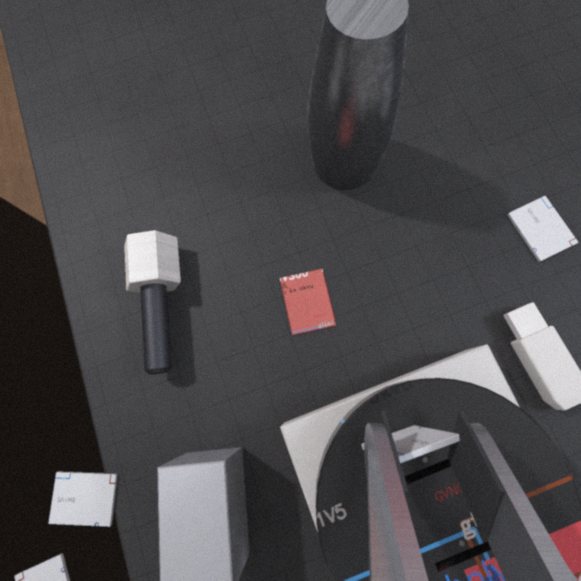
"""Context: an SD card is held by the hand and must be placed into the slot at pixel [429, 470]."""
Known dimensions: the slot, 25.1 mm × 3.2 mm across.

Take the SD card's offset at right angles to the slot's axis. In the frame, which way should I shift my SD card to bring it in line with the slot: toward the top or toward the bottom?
bottom
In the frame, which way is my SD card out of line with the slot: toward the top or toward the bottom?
top
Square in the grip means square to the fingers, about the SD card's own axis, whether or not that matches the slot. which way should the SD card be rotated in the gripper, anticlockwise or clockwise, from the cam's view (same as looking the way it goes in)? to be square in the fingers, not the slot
clockwise
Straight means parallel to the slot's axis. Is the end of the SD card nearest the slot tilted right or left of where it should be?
left
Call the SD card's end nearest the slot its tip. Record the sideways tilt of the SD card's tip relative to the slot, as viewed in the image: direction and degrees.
Left, 14°
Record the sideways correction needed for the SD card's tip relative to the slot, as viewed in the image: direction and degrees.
Right, 14°
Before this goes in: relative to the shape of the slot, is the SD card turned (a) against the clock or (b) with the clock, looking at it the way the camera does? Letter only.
b
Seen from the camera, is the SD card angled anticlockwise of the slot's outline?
No
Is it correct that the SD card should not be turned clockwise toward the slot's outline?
Yes
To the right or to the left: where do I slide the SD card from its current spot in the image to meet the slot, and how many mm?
To the right, 16.0 mm
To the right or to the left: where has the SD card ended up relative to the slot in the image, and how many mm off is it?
To the left, 16.0 mm
